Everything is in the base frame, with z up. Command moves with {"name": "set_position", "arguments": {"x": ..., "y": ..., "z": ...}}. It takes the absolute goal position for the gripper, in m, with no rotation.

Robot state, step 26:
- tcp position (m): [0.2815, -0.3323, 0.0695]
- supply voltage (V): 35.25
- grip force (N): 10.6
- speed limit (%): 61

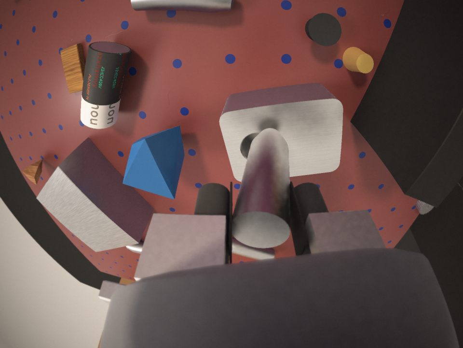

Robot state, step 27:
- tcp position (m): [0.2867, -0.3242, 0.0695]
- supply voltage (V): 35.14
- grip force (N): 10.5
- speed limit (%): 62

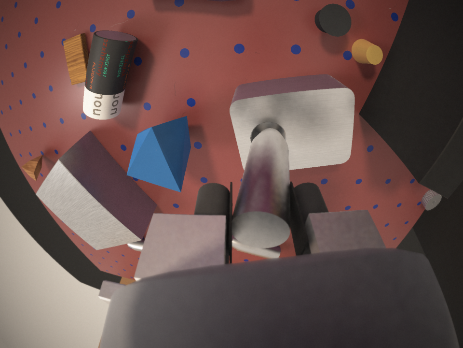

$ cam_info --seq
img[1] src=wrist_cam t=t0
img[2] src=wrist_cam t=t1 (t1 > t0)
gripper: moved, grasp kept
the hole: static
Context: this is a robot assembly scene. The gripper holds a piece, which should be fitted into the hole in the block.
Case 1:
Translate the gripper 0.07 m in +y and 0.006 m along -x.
{"name": "set_position", "arguments": {"x": 0.2807, "y": -0.2542, "z": 0.0695}}
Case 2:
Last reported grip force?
10.5 N
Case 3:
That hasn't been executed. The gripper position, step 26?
[0.2815, -0.3323, 0.0695]
